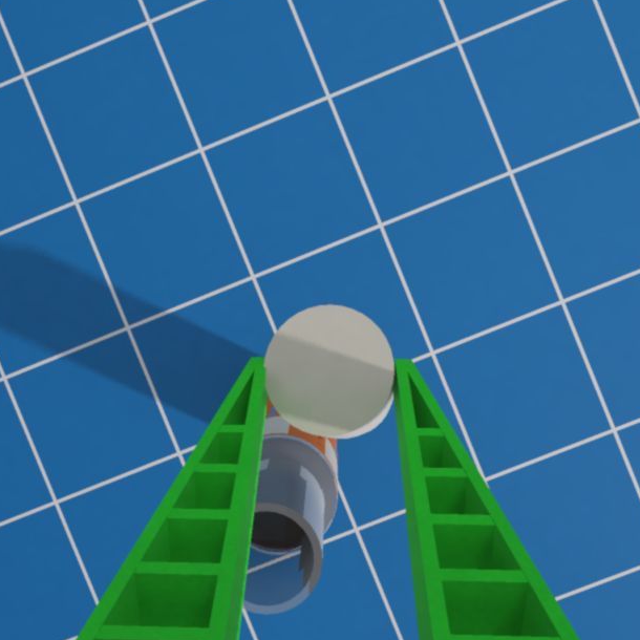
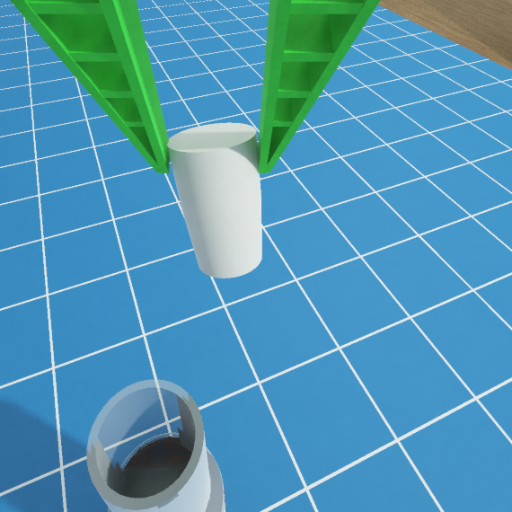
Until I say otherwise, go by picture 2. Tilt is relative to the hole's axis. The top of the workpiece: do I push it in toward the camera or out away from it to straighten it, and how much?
In toward the camera, 18 degrees
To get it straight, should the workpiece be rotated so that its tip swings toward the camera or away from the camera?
Away from the camera
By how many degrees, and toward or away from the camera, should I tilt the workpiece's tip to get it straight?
18 degrees, away from the camera.
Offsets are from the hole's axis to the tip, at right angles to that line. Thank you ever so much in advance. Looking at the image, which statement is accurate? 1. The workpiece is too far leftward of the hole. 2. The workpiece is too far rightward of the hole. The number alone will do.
2
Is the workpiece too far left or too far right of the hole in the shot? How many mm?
Right, 23 mm
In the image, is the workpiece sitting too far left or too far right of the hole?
Right
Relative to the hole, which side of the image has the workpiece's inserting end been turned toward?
Right
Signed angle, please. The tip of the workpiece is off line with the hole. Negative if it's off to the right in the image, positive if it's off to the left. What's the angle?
-4°
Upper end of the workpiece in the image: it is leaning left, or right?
left
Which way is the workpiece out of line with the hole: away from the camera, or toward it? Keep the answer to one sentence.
It is out of line away from the camera.
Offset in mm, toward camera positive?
-32 mm
